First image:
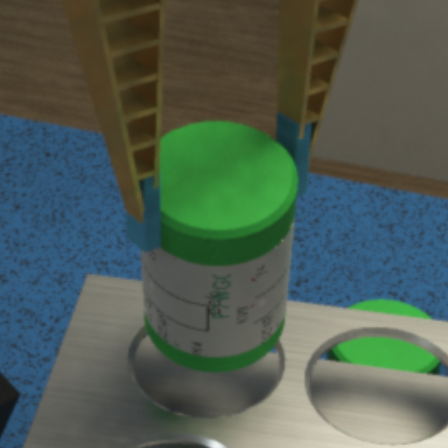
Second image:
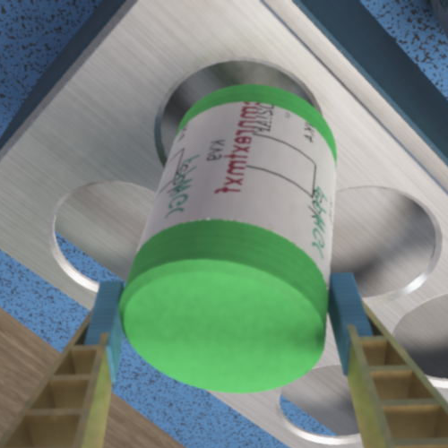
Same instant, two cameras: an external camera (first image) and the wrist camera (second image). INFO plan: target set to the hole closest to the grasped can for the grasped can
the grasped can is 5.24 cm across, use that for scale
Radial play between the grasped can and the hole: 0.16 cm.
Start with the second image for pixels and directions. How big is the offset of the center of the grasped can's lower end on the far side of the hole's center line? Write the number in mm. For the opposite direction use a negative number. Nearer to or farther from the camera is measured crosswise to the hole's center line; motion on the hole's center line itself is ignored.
-4.2
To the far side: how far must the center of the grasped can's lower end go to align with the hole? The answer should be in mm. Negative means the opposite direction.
4.2
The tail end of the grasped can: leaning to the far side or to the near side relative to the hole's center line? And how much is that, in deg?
Far side, 7°
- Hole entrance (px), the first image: [206, 358]
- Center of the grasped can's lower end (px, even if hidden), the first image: [214, 317]
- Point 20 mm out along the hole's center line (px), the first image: [207, 320]
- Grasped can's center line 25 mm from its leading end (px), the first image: [215, 275]
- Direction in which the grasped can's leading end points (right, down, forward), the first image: [-0.03, 0.61, 0.79]
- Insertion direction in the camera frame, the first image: [-0.03, 0.72, 0.69]
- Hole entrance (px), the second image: [238, 139]
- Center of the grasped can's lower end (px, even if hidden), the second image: [255, 152]
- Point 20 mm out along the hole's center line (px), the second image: [235, 169]
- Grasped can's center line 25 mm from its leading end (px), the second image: [245, 202]
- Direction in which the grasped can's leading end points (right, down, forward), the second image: [0.18, -0.72, 0.67]
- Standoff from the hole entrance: 15.1 mm
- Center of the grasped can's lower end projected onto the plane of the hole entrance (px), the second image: [256, 129]
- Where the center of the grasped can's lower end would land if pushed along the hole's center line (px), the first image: [213, 346]
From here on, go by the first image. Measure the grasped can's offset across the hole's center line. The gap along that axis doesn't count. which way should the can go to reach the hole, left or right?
left
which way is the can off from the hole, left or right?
right
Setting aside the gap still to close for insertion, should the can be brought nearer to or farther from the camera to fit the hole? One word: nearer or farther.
nearer
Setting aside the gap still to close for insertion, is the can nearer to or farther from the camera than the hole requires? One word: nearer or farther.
farther
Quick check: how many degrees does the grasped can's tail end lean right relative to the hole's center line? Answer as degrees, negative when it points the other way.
0
